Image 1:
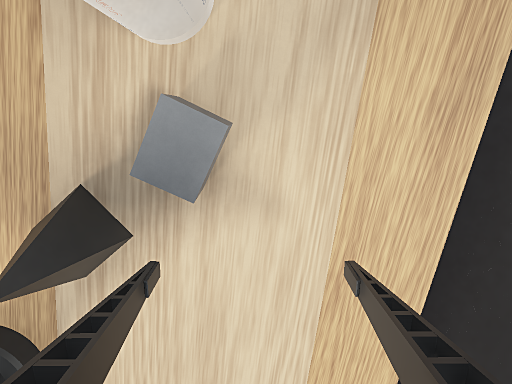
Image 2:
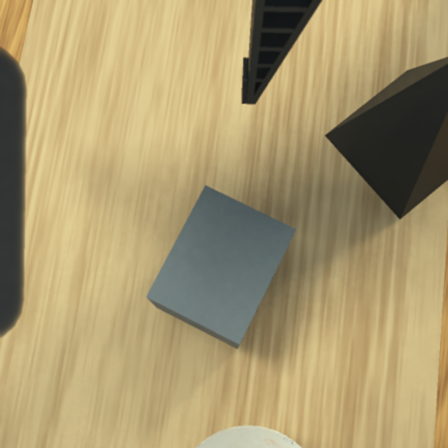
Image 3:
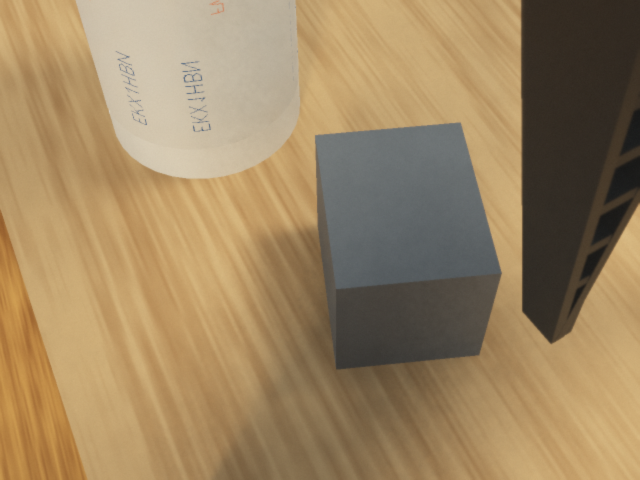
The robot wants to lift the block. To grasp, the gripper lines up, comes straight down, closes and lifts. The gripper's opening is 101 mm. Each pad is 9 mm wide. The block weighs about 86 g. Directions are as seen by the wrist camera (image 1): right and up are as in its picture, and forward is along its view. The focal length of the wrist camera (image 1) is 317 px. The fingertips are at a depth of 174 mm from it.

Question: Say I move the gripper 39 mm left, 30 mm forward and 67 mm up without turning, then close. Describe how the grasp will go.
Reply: It's held firmly, and lifts cleanly.

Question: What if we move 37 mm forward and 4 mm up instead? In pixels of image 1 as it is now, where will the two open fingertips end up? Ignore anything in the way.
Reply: (177, 249) and (328, 249)

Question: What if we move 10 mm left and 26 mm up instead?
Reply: (141, 222) and (325, 221)

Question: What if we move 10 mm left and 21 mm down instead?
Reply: (143, 306) and (326, 305)

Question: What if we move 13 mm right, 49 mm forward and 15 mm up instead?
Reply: (199, 230) and (343, 230)

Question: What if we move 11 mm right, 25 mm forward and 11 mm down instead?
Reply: (189, 276) and (350, 275)

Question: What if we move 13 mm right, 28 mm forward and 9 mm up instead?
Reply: (194, 244) and (352, 244)

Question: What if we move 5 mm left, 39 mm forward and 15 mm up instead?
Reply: (170, 231) and (321, 231)

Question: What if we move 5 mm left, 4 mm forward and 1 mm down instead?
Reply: (154, 269) and (333, 268)
